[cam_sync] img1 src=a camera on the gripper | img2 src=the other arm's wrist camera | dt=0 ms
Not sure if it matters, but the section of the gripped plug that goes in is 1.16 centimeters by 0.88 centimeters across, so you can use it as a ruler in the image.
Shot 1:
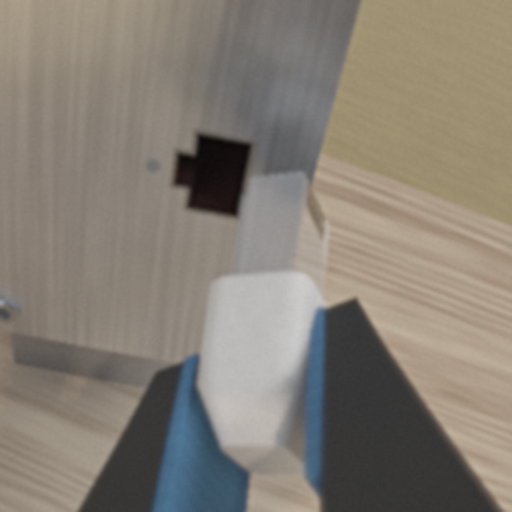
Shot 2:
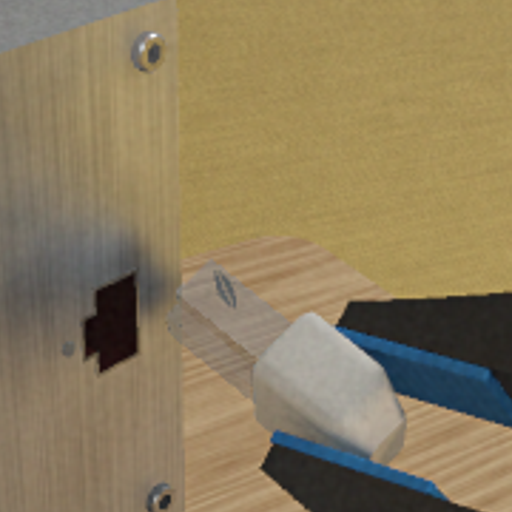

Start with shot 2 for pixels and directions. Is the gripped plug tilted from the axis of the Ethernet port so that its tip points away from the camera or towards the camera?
Towards
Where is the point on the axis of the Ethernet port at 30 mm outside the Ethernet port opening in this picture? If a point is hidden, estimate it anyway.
[297, 409]
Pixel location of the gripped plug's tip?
[195, 295]
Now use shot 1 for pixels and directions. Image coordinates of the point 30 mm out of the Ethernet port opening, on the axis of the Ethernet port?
[178, 344]
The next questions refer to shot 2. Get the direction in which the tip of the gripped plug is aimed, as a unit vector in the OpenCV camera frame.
[-0.76, -0.62, 0.19]
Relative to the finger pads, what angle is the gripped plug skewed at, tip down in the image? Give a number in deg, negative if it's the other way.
-14
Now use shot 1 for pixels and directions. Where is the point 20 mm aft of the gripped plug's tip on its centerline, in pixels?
[277, 349]
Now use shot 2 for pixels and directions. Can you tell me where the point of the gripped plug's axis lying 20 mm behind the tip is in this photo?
[310, 389]
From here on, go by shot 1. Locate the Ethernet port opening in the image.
[218, 176]
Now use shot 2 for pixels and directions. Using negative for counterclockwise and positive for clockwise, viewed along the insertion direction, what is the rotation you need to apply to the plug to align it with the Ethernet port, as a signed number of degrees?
+26°
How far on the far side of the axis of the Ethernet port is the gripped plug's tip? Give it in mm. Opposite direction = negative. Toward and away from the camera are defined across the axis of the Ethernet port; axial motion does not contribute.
6
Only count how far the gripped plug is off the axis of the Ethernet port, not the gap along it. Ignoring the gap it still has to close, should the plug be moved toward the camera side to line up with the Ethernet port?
Yes
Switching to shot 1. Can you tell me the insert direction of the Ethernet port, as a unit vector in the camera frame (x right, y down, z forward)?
[0.04, -0.72, 0.70]
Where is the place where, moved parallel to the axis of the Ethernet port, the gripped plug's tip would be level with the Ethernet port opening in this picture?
[294, 178]
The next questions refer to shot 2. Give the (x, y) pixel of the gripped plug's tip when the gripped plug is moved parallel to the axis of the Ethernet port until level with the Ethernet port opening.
[168, 283]
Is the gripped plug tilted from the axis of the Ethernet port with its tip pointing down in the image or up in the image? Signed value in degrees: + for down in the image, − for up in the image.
-13
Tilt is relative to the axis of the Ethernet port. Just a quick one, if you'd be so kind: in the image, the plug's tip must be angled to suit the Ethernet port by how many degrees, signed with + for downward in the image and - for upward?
+13°
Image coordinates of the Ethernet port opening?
[116, 323]
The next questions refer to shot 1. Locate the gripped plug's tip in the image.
[291, 200]
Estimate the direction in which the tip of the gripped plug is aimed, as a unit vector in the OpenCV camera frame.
[0.06, -0.91, 0.41]
